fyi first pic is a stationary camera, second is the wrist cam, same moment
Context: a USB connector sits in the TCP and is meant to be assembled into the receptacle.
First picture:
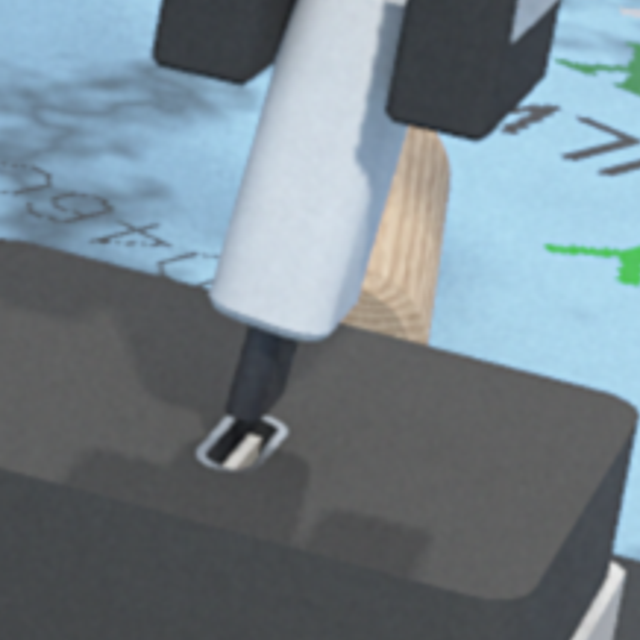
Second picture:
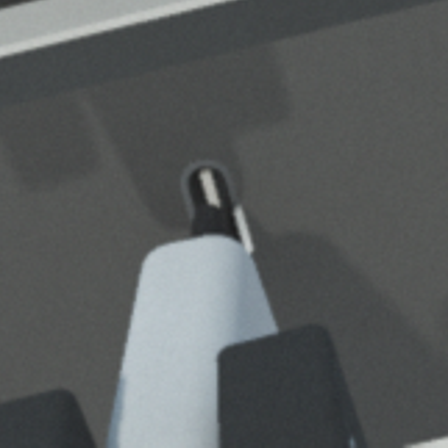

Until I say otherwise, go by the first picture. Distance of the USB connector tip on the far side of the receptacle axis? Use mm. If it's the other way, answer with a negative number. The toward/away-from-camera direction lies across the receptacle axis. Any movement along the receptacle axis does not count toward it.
1.3

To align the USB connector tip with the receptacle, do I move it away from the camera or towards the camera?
towards

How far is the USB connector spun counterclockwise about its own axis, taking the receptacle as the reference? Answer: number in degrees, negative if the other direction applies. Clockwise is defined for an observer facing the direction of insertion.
1.9

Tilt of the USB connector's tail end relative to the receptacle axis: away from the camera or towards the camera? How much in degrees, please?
away, 3.2 degrees

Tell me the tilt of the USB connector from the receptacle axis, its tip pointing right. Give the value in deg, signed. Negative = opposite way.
-6.2

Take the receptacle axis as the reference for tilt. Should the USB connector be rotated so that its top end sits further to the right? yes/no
no
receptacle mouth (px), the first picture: (242, 442)
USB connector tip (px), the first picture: (253, 404)
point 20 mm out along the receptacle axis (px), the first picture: (291, 150)
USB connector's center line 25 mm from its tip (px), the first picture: (358, 40)
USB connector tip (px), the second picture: (220, 245)
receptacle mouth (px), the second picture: (216, 215)
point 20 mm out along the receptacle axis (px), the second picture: (214, 385)
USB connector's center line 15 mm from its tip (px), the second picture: (204, 392)
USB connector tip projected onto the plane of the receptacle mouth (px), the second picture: (220, 230)
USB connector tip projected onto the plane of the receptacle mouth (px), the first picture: (248, 435)
